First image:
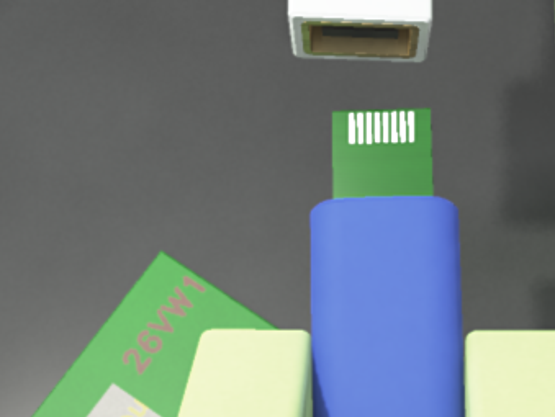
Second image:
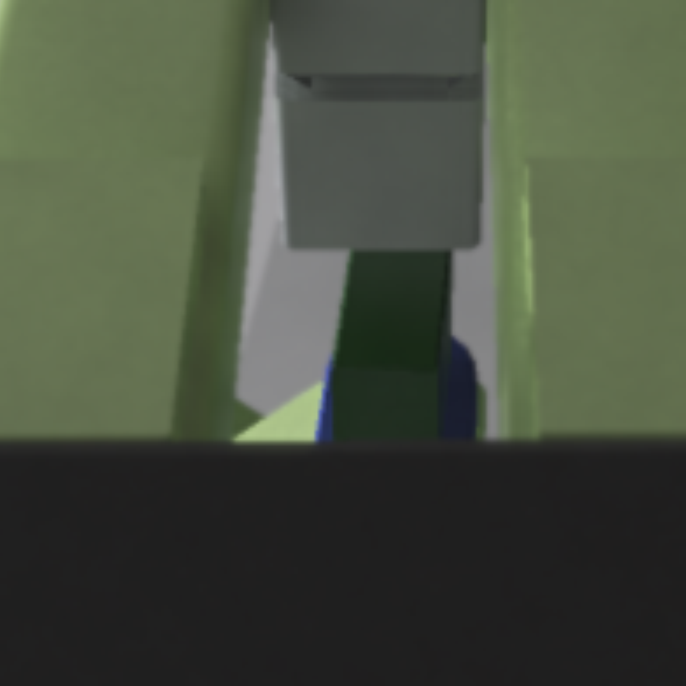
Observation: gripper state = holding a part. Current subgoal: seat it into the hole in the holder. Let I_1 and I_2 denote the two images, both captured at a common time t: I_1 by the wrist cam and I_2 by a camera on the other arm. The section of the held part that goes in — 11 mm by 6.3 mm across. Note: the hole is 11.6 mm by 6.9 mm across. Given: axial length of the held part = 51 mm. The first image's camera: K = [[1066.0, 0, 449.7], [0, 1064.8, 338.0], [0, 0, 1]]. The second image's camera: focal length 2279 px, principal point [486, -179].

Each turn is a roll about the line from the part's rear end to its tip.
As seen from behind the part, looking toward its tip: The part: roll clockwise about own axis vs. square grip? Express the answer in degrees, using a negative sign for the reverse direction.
-2
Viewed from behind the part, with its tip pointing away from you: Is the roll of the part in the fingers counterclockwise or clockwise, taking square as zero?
Counterclockwise
